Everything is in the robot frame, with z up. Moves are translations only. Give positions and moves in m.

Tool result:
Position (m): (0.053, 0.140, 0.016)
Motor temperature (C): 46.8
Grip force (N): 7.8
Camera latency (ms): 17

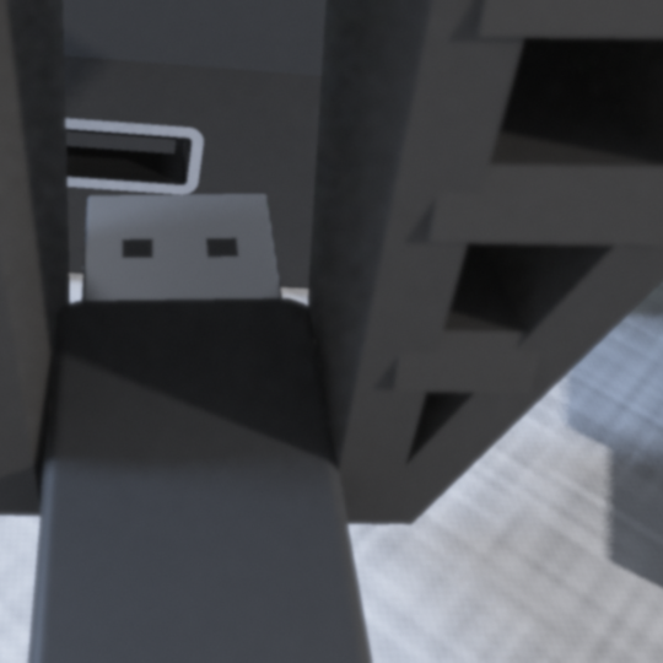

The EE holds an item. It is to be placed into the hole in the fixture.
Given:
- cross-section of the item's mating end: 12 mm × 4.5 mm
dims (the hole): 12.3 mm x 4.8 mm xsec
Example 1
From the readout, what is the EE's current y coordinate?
0.140 m

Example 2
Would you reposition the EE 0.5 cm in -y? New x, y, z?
(0.053, 0.135, 0.016)
